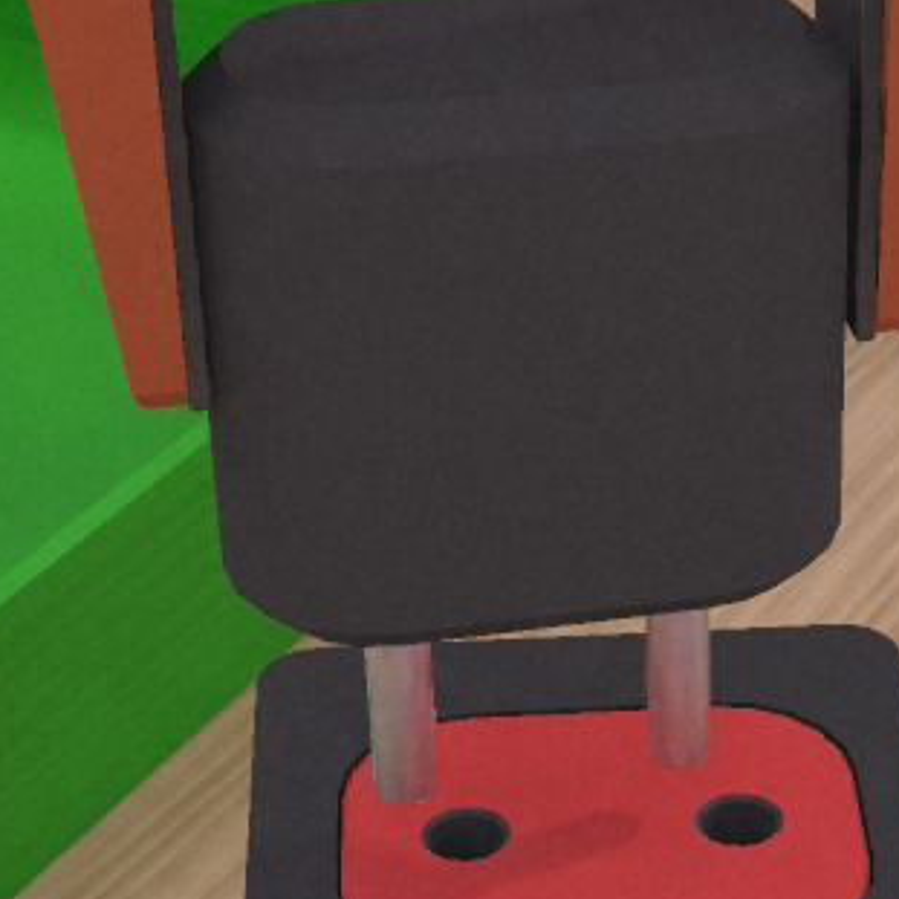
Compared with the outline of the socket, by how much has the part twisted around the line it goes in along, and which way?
Anticlockwise, 8°.

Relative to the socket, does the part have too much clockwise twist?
No.

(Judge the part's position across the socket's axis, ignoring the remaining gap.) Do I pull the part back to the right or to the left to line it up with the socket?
right

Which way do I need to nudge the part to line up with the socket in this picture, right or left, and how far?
Right, 4 mm

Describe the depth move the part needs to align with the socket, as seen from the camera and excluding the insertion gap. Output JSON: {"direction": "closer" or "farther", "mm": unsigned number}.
{"direction": "closer", "mm": 1}

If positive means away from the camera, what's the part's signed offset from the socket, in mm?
+1 mm
